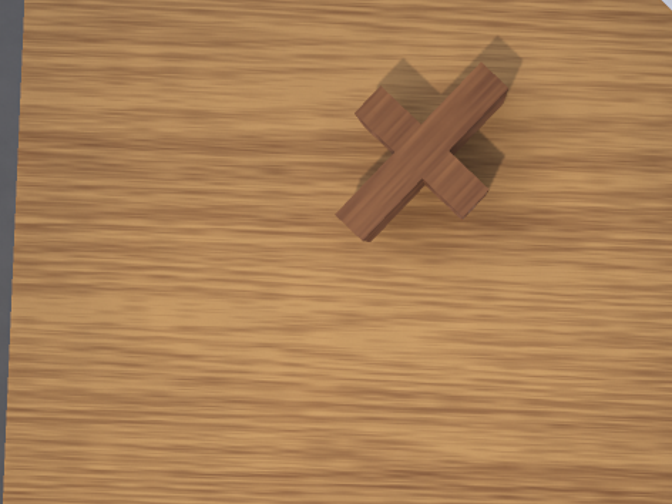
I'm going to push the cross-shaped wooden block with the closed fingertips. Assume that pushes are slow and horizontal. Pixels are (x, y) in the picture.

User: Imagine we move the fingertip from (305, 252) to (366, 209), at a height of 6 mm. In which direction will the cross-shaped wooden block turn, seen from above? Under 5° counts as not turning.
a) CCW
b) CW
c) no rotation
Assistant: c
